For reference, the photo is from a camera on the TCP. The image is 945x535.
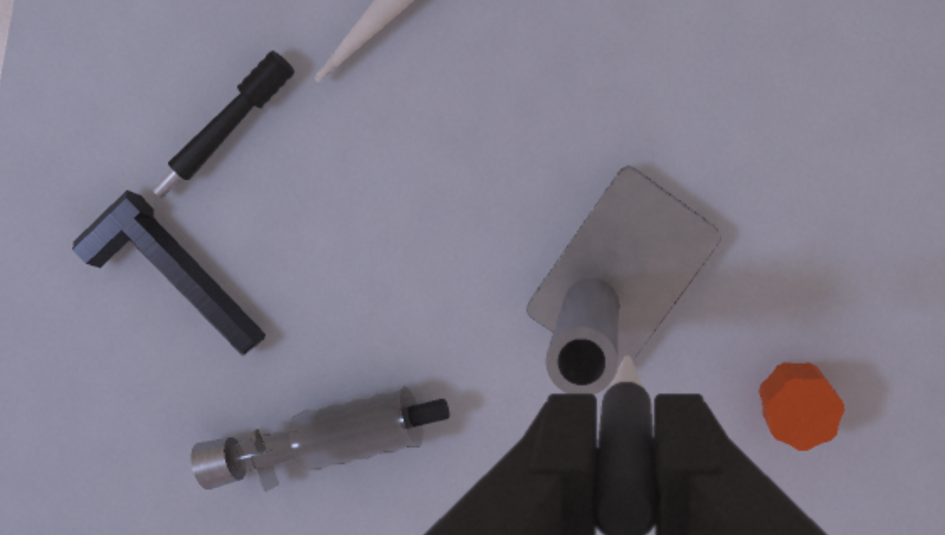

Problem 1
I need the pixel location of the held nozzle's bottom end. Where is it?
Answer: (627, 359)
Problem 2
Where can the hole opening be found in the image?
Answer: (581, 362)
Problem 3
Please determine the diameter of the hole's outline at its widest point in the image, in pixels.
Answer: 48
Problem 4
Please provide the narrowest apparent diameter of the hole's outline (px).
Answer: 46
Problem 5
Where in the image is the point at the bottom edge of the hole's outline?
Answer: (581, 385)
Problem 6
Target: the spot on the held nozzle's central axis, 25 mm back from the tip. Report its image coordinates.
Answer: (626, 387)
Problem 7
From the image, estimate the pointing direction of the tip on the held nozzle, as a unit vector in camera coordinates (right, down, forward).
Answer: [0.00, -0.26, 0.97]
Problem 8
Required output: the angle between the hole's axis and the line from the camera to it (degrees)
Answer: 14.4
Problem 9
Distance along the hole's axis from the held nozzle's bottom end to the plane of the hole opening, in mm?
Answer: Hard to tell from nearly end-on: about 0 to 17 mm. A look from the side would help.
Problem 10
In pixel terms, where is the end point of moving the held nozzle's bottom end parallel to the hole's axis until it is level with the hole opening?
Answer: (627, 359)
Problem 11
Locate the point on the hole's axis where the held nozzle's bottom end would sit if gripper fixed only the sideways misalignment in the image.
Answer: (581, 362)
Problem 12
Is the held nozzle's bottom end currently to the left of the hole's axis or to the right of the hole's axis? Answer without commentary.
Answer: Right
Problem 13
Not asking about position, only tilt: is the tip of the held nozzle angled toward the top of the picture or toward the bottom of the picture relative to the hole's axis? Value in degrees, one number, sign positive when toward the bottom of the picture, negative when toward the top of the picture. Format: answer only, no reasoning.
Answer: 1.1
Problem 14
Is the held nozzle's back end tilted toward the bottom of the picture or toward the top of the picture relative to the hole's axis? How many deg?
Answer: 1.1 deg up
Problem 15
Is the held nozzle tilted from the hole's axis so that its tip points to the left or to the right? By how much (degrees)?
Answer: 0.3 deg right
